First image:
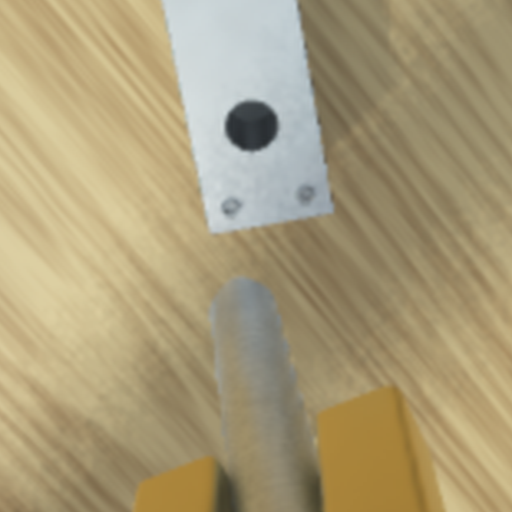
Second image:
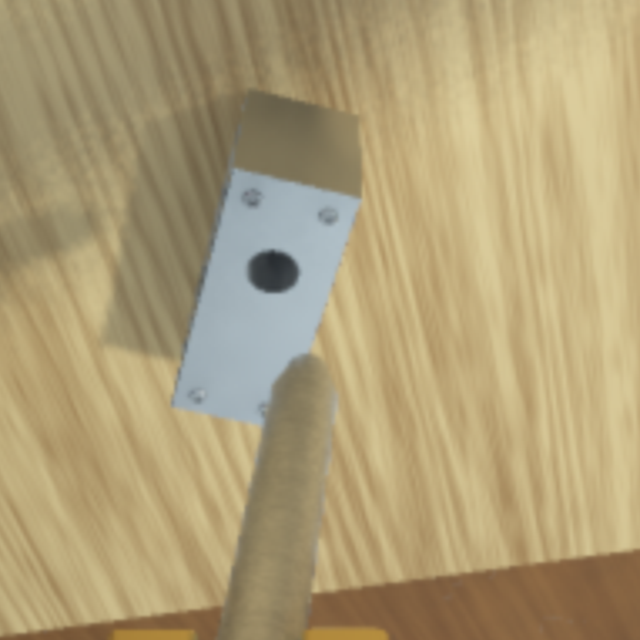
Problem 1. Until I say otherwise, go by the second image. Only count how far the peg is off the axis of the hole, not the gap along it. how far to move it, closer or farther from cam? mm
farther, 14.2 mm

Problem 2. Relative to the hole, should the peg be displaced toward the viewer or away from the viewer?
Away from the viewer

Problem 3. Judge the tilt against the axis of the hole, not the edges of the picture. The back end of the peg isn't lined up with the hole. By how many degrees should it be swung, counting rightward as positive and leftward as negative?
+4.8°

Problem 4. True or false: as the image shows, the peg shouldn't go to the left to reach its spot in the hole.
False

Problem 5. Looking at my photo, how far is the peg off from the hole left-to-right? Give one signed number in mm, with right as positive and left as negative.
+8.0 mm

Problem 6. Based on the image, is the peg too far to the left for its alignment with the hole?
No
